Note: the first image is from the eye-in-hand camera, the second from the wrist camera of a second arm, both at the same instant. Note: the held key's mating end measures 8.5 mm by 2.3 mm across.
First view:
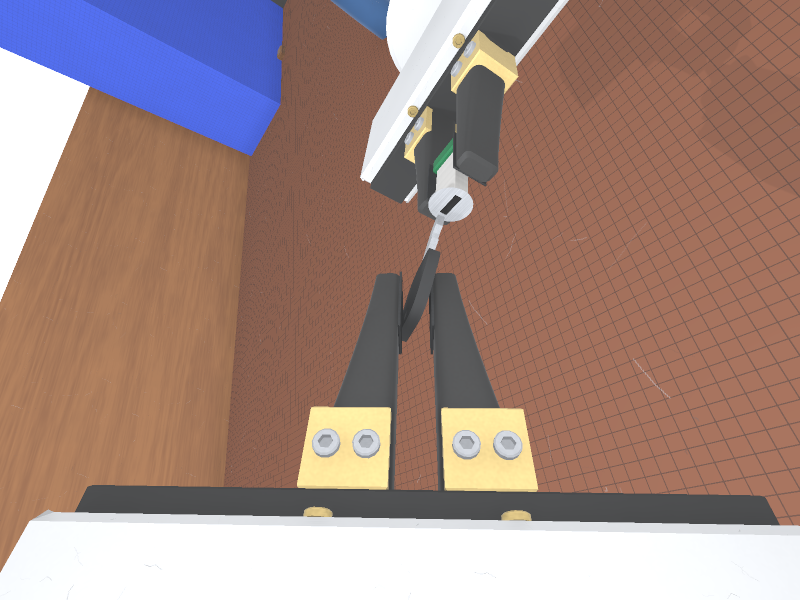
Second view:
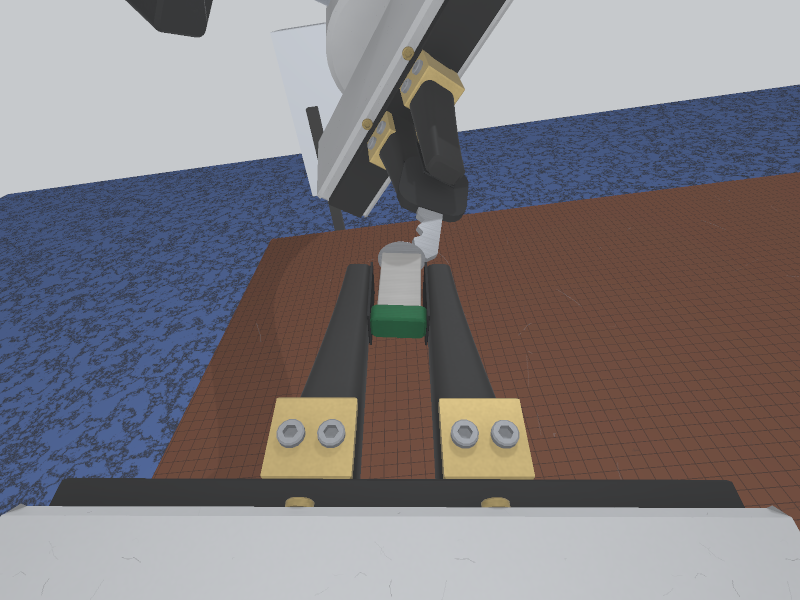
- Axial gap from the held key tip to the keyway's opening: 0.6 mm
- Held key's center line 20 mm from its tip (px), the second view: x=429, y=213
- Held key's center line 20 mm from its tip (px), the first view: x=426, y=264
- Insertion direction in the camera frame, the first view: [0.10, -0.81, 0.57]
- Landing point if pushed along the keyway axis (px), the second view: x=422, y=260
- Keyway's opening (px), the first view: x=450, y=205
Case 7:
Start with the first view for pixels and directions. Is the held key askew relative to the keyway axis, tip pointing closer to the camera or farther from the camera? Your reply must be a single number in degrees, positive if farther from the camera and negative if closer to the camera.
-2
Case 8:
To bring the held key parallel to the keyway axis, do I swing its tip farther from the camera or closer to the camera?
Farther
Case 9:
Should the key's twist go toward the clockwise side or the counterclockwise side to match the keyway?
clockwise
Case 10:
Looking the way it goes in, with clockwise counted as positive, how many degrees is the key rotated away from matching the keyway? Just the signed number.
-16
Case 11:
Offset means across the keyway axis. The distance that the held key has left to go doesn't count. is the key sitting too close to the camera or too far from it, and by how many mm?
too far from the camera, 5.3 mm
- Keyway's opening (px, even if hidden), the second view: x=401, y=259
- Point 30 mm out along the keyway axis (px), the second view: x=404, y=200
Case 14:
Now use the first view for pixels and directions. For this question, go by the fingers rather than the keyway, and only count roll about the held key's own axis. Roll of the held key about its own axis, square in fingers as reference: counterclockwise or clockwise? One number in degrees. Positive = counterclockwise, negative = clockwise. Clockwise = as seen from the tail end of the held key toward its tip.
-16
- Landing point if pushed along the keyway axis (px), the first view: x=440, y=216
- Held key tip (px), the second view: x=422, y=259
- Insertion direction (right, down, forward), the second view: [-0.04, 0.75, -0.66]
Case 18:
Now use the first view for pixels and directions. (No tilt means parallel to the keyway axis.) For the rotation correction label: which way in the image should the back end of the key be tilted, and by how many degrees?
Right, 9°
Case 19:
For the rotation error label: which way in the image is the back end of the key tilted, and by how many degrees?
Left, 9°
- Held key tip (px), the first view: x=440, y=218
